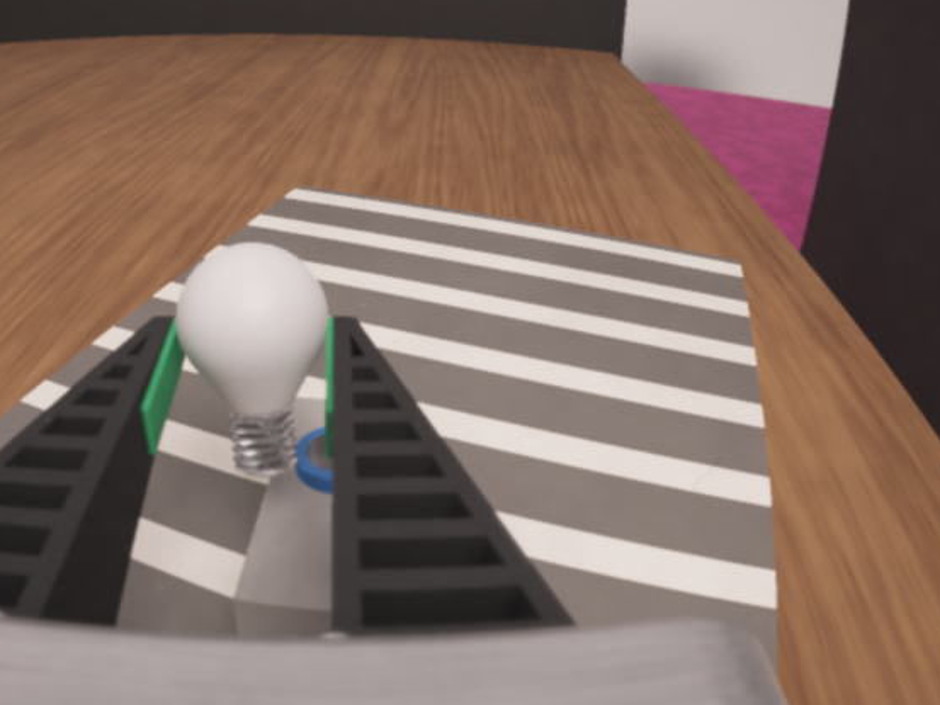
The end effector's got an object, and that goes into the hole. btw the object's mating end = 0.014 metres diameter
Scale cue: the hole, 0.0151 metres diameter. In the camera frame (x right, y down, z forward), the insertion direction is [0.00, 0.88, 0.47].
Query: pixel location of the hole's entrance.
(337, 450)

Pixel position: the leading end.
(266, 465)

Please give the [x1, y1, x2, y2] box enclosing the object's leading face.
[235, 454, 297, 477]

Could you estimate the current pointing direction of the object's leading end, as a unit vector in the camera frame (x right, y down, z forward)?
[0.07, 0.99, 0.16]

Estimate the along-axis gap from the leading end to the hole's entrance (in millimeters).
10

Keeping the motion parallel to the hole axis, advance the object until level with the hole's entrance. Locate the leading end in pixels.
(268, 500)

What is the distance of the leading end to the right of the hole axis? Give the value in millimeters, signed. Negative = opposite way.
-16

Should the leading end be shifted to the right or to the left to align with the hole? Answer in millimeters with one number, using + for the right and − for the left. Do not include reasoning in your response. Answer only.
16

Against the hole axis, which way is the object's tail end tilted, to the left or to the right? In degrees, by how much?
3° left

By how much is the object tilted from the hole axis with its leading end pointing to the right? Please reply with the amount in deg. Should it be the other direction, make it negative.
3

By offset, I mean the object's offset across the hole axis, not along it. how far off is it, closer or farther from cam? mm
closer, 17 mm

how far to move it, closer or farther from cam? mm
farther, 17 mm

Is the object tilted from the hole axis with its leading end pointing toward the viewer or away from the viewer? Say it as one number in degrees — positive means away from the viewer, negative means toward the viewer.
-19

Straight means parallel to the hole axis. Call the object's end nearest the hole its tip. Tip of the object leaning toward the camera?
Yes

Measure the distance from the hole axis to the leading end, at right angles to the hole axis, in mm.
23
